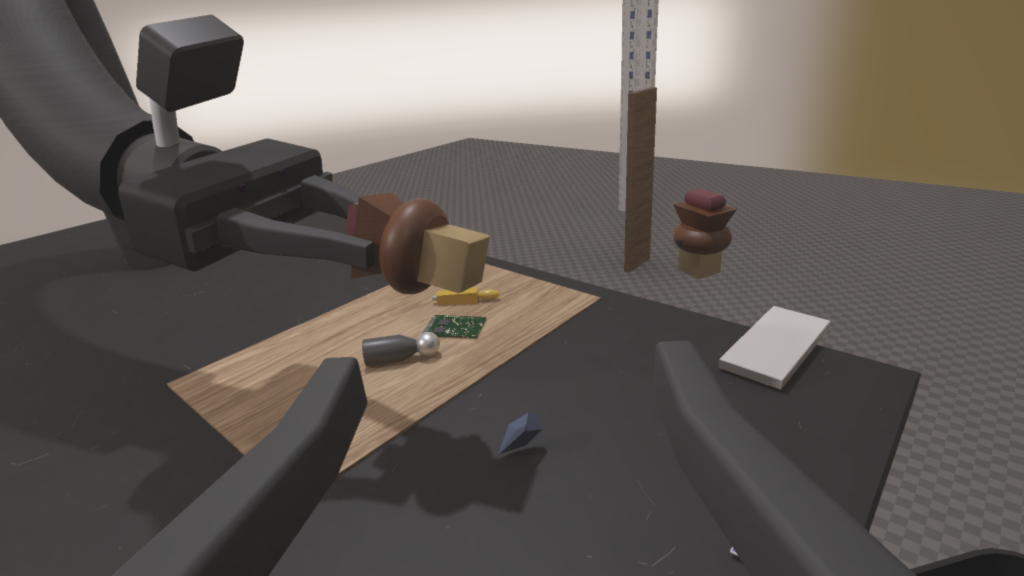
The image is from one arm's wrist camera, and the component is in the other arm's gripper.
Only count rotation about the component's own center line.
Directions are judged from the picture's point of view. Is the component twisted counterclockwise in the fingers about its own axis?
No
